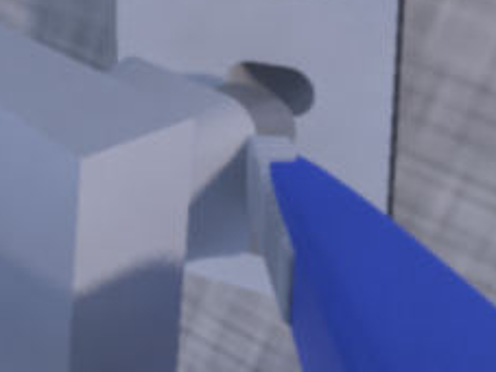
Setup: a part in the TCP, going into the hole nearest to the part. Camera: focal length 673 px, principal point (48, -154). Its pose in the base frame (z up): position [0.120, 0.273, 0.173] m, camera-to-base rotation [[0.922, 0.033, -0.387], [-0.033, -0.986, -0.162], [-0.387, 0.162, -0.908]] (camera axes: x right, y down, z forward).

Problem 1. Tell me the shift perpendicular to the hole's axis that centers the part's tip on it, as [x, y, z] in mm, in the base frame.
[1.3, 1.4, 0.0]
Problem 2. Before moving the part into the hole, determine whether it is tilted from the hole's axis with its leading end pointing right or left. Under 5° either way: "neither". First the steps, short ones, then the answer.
Leading end at (257, 116)
50 mm back along its center line: (60, 194)
If it were straight, that would be at (216, 322)
The difference has a component of 185.4 px left
At about 7.53 px/mm, that's 185.4 / 7.53 = 24.6 mm
Its back end leans asin(24.6 / 50) = 29° that way, so its leading end points right
So: Right
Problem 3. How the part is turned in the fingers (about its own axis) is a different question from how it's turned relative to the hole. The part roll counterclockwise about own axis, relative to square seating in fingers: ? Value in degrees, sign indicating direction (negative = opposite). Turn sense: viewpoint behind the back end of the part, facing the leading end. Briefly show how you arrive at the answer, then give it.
Across its leading end, its midline runs from (255, 141) to (259, 90)
Square in the fingers, that would run from (259, 143) to (256, 89)
So it's rolled about 8° clockwise
So: -8
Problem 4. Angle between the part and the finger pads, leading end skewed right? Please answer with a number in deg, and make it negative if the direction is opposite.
47
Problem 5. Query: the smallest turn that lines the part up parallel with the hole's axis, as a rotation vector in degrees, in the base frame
[9, 29, 0]
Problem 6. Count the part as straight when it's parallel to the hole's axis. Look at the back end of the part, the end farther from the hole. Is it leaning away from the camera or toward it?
Toward it
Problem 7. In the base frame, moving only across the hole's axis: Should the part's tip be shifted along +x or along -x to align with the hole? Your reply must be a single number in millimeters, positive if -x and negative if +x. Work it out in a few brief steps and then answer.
Move right ≈ 1.1 mm, along [0.99, -0.14, 0.00]
Move to the far side ≈ -1.6 mm, along [-0.14, -0.99, 0.00]
x: 1.1 × 0.99 + -1.6 × -0.14 = 1.3 mm
So: -1.3
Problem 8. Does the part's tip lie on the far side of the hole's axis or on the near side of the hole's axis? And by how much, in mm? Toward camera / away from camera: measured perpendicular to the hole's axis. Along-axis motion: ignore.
1.6 mm to the far side
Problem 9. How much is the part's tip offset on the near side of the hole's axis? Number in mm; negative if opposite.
-1.6
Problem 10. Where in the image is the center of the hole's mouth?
(268, 88)
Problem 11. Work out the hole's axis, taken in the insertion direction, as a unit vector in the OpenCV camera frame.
[0.39, -0.16, 0.91]
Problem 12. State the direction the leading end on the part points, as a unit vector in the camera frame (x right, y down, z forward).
[0.78, 0.02, 0.63]
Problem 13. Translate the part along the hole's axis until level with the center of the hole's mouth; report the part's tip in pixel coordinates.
(261, 94)
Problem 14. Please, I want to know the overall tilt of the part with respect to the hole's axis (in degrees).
30
